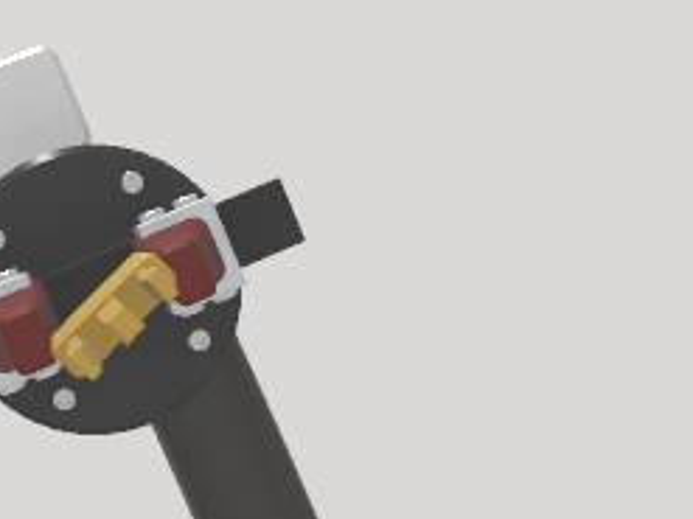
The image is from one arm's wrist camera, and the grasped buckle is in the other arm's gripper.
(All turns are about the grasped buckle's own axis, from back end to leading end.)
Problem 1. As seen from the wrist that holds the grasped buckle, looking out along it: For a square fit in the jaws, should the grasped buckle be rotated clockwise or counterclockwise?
Counterclockwise

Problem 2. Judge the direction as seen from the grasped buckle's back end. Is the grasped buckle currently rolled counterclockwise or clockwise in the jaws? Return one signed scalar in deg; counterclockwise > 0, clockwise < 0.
-22.3

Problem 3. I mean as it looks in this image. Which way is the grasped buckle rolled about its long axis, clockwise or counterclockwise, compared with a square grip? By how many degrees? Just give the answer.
22.3° counterclockwise

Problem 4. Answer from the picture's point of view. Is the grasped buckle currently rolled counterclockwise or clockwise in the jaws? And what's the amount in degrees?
22.3° counterclockwise
